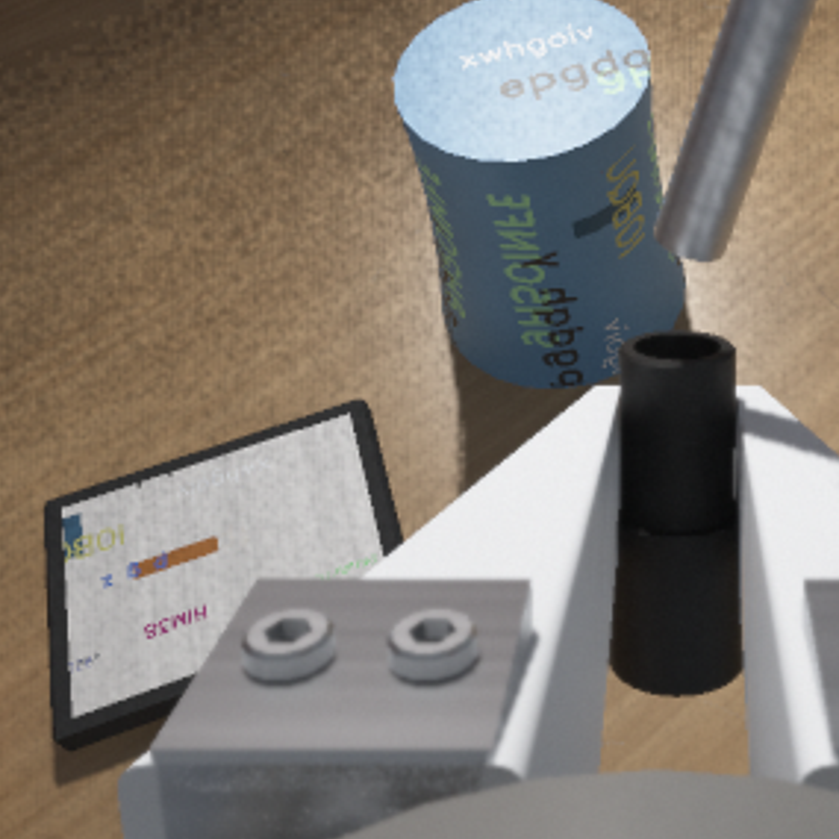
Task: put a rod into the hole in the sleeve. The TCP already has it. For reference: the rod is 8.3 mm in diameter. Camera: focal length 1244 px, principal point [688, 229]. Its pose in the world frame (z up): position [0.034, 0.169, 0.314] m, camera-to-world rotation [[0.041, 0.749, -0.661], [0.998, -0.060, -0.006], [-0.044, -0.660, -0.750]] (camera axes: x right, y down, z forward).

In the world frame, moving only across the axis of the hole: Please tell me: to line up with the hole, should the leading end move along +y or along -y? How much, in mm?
-y, 1 mm
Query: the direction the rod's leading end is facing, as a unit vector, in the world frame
[0.30, -0.34, -0.89]
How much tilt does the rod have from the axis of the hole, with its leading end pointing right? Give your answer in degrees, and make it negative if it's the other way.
-16.7
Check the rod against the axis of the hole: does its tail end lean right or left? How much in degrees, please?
right, 16.7°
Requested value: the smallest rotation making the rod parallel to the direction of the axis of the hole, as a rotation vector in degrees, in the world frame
[13, -17, 11]
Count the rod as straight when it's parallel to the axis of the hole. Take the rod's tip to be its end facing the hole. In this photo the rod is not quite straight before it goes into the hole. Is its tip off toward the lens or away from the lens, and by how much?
Away from the lens, 17.2°
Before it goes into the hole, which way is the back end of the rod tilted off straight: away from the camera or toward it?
The back end is tilted 17.2° toward the camera.
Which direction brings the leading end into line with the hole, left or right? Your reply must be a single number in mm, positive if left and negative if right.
1
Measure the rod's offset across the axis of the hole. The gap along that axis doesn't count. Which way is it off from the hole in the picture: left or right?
Right
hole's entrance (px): [677, 346]
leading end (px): [689, 240]
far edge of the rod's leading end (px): [692, 223]
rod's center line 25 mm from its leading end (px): [761, 35]
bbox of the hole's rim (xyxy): [633, 333, 720, 359]
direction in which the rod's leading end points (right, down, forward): [-0.29, 0.83, 0.47]
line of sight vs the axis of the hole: 72.5°
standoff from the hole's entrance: 12 mm
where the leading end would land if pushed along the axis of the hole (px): [689, 348]
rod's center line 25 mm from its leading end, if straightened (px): [689, 10]
